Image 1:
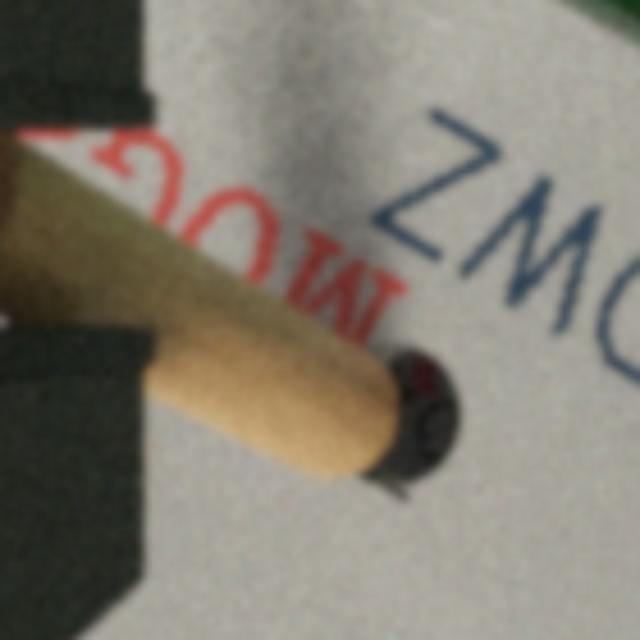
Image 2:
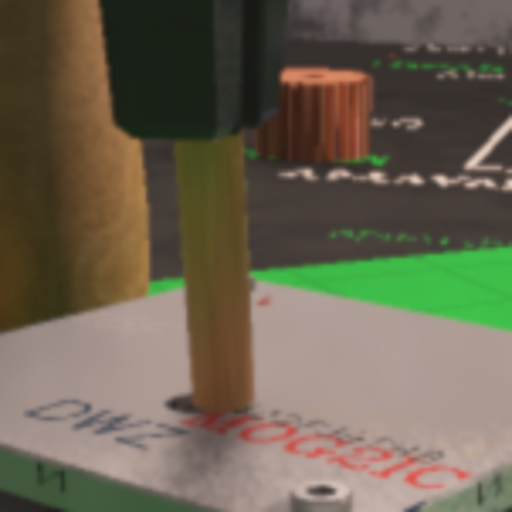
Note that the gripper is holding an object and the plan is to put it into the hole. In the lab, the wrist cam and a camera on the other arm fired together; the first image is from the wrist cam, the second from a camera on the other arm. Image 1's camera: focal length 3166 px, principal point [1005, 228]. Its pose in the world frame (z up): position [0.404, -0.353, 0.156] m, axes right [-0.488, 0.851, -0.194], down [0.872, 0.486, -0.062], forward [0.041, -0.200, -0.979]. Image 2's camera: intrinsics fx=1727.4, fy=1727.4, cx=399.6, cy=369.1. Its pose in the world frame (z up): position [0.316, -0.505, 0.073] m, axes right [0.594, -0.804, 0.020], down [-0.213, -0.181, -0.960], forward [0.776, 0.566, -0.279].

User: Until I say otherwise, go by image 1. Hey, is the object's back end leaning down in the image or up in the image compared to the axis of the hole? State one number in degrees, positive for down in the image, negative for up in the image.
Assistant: -12
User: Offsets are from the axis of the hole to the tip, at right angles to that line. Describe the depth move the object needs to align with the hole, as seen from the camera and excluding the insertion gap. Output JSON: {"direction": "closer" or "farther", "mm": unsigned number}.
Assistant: {"direction": "closer", "mm": 2}
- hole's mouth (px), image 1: [393, 415]
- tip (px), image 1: [334, 413]
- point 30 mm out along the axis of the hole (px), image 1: [60, 411]
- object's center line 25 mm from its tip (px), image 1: [64, 260]
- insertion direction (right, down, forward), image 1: [0.19, 0.06, 0.98]
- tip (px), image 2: [223, 397]
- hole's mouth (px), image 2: [198, 403]
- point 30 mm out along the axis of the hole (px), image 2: [194, 80]
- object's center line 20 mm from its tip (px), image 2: [212, 198]
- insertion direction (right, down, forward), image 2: [-0.02, 0.96, 0.28]
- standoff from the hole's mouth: 1 mm
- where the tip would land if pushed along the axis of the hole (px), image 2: [223, 405]
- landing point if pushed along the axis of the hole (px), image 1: [342, 413]
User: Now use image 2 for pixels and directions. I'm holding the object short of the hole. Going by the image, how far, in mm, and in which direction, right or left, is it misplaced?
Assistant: 2 mm, right
